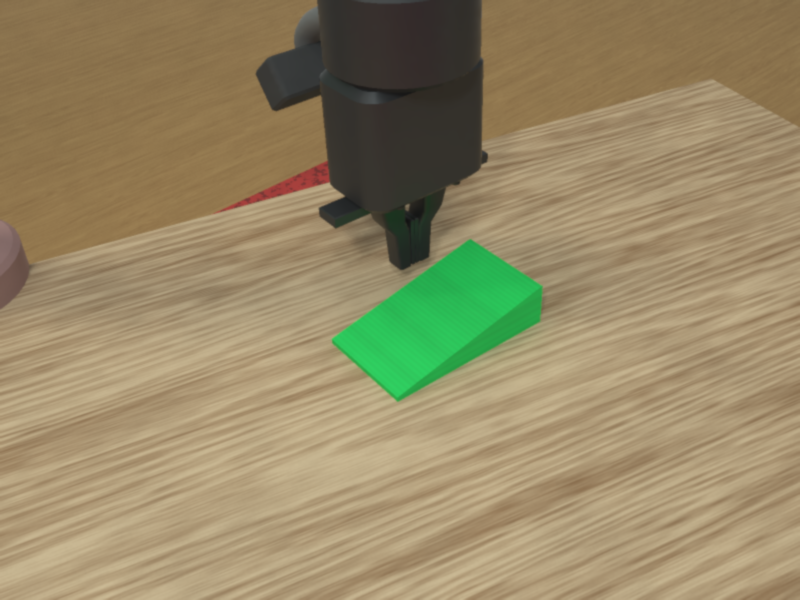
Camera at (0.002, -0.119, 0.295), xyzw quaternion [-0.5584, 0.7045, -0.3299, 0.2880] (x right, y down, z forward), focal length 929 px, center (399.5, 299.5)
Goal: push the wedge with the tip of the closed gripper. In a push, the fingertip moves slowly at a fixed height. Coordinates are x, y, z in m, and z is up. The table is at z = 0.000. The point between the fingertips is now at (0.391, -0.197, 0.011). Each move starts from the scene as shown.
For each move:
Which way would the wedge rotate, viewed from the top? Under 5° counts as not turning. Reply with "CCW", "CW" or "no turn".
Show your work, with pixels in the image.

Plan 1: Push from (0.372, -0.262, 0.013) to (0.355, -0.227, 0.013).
Center of mass: (454, 311)
Path: (539, 258) to (483, 287)
The line of the push goes through the center of mass.
That leaves almost no lever to turn it.
Answer: no turn

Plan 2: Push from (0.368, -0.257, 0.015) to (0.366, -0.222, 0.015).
Center of mass: (454, 311)
Path: (531, 260) to (467, 272)
Looking along the push, its line passes 0.018 m right of the center of mass.
Pushing on the right turns it counterclockwise.
Answer: CCW
